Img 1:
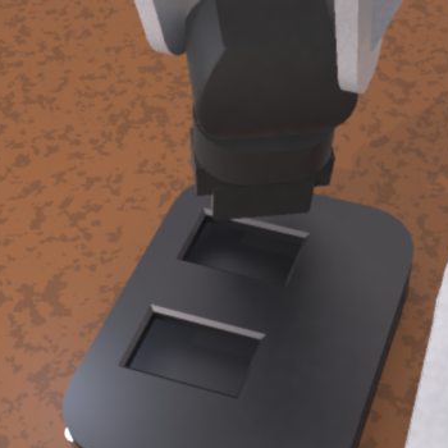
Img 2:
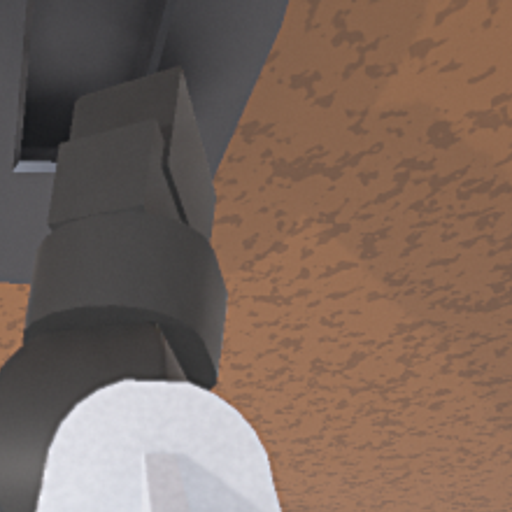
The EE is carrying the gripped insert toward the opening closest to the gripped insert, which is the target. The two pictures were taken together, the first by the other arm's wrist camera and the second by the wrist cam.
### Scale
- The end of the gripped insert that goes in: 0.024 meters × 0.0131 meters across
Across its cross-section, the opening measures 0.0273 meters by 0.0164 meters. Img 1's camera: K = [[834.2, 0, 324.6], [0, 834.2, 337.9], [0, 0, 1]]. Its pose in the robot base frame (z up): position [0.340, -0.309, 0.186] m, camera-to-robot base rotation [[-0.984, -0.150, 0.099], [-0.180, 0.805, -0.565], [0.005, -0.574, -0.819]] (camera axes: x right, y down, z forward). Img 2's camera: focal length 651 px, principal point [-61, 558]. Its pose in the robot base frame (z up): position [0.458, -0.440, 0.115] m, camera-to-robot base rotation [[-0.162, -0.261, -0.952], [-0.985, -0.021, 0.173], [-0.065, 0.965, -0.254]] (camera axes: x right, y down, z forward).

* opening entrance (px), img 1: [243, 246]
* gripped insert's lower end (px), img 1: [257, 196]
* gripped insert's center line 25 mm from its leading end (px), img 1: [264, 129]
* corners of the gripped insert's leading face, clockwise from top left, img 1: [209, 179], [298, 172], [306, 212], [215, 220]
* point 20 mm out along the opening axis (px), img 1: [237, 189]
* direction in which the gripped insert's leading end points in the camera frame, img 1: [-0.13, 0.44, 0.89]
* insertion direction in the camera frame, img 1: [0.00, 0.57, 0.82]
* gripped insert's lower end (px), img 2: [152, 145]
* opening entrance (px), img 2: [85, 86]
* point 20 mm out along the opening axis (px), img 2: [84, 203]
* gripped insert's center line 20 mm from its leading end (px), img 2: [132, 282]
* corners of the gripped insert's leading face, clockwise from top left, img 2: [80, 96], [180, 65], [214, 187], [130, 205]
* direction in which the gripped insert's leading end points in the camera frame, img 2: [0.16, -0.98, 0.09]
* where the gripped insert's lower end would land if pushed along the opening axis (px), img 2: [150, 94]
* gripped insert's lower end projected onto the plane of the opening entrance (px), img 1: [259, 221]
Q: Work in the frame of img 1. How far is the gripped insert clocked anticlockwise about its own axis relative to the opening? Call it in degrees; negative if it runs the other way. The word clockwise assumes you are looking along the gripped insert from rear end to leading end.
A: 29
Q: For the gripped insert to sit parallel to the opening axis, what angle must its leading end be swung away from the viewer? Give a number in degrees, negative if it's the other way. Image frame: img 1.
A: -9
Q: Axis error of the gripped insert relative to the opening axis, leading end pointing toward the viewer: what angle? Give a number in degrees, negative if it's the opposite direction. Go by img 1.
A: -9
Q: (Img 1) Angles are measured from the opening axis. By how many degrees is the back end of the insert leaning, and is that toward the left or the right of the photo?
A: 6°, toward the right.
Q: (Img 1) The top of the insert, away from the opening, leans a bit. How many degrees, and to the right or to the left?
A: 6° to the right
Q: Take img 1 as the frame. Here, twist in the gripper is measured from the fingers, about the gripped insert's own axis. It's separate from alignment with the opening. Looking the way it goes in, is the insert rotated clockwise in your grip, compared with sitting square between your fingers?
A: No
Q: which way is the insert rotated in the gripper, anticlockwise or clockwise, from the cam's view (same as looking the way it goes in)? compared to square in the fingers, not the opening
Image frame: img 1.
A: anticlockwise
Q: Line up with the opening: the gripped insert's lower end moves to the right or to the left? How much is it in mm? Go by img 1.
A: 4.8 mm left
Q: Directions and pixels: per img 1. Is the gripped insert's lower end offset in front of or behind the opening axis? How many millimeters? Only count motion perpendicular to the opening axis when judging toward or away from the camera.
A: 8.1 mm behind
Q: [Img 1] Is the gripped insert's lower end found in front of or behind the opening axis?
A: behind
